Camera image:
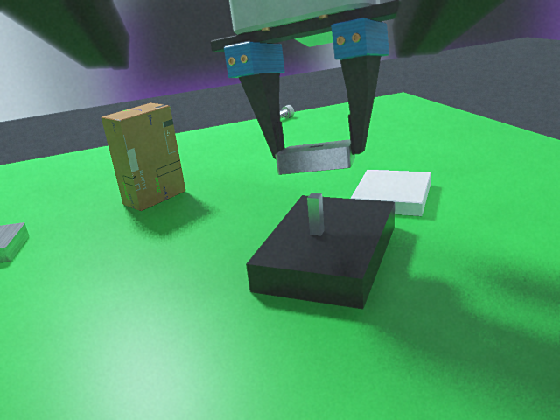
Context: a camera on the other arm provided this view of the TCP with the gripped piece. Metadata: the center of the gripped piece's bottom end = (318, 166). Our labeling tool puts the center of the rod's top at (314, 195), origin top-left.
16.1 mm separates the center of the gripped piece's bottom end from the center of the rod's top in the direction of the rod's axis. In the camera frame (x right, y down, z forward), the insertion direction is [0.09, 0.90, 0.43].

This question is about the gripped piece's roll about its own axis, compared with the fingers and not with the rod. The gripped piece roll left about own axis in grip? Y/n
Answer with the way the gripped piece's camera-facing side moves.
no

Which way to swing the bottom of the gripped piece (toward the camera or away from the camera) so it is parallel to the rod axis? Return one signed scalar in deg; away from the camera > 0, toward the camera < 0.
+12

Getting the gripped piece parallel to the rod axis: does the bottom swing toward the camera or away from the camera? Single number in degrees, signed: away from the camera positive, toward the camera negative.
+12

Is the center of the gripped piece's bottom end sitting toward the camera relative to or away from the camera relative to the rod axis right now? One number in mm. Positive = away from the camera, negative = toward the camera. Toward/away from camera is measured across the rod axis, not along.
+4.6

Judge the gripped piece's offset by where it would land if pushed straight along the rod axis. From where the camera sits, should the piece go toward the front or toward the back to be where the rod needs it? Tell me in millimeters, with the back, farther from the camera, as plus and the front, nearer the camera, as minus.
-4.6 mm

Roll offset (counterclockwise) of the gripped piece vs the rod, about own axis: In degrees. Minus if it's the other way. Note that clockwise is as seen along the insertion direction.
+11

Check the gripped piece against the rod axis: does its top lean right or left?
left
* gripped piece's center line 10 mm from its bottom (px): (316, 148)
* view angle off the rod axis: 66 deg
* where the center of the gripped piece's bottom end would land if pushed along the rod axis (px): (319, 191)
